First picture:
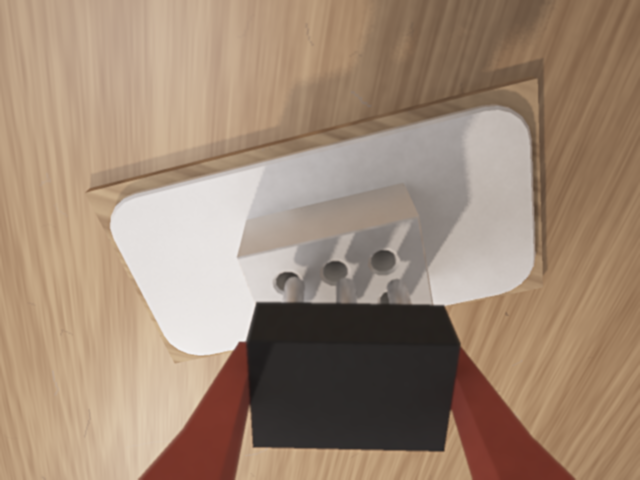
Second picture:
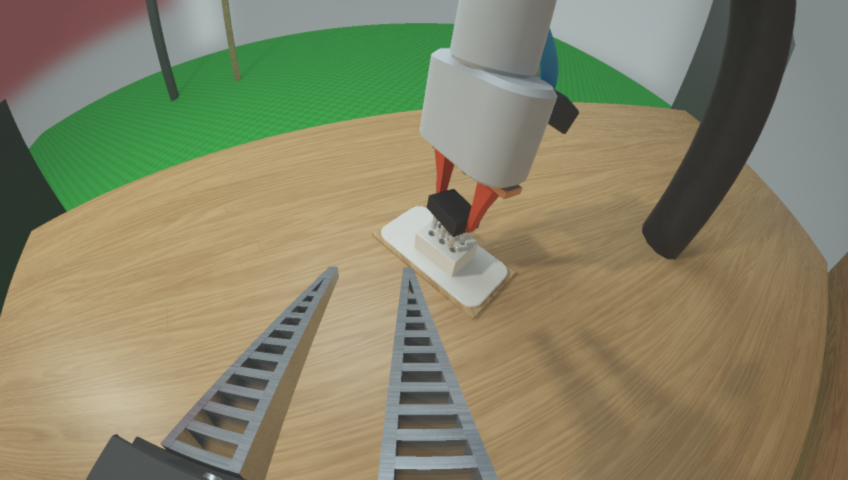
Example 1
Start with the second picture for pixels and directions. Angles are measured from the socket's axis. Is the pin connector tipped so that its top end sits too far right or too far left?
right
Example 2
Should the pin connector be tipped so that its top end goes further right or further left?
left
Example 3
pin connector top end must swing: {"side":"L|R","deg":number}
{"side":"L","deg":2}
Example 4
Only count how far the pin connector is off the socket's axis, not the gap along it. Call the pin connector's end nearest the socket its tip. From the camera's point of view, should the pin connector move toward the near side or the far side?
Toward the far side.
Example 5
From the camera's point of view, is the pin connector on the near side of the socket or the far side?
The near side.
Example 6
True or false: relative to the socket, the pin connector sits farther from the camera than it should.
False
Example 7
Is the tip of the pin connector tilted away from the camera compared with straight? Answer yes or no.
no
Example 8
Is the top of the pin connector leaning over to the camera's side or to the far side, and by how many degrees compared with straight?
To the far side, 5 degrees.
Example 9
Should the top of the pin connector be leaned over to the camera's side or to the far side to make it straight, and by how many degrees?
To the camera's side, 5 degrees.
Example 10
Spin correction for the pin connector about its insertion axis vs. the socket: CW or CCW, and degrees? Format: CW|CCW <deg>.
CCW 14
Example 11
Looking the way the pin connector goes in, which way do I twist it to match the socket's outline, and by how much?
Counterclockwise, 14°
